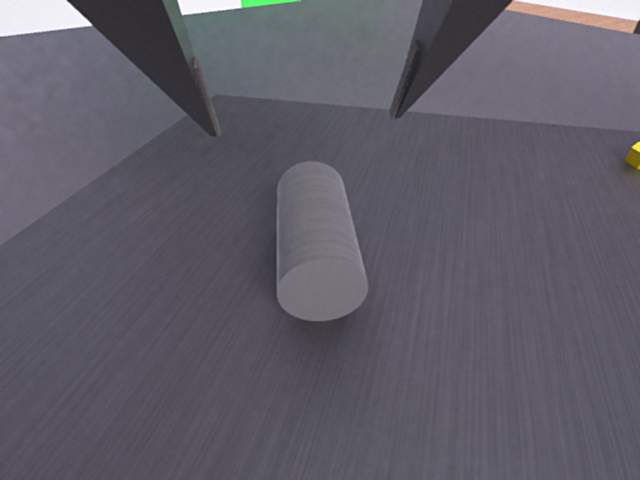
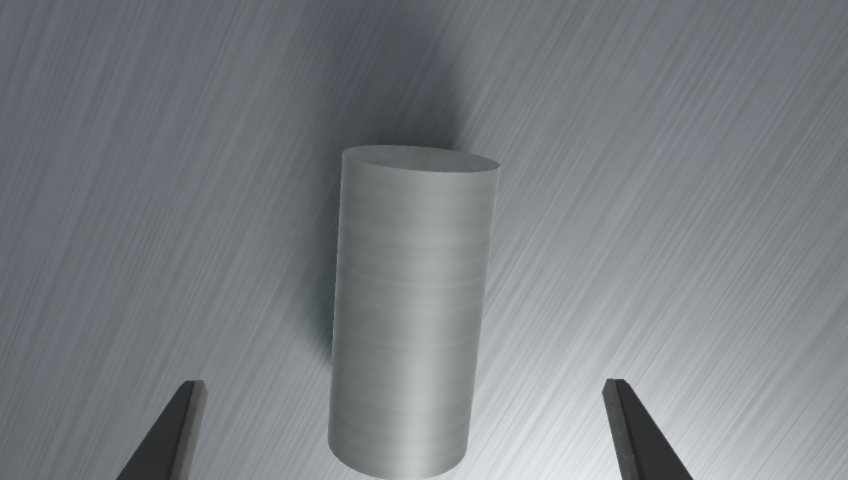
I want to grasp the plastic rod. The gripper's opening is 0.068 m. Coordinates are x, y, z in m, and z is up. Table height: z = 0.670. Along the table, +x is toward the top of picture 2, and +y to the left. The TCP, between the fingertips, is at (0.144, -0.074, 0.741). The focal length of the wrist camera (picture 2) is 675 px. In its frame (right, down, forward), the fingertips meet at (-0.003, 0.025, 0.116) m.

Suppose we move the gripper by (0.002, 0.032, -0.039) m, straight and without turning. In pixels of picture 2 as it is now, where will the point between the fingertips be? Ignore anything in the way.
(263, 296)

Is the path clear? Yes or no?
No

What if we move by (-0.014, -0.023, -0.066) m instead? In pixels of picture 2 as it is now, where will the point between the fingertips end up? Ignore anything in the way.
(493, 315)

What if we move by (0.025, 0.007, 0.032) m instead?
(341, 324)

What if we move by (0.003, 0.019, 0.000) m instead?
(294, 369)

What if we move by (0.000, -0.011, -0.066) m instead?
(448, 265)
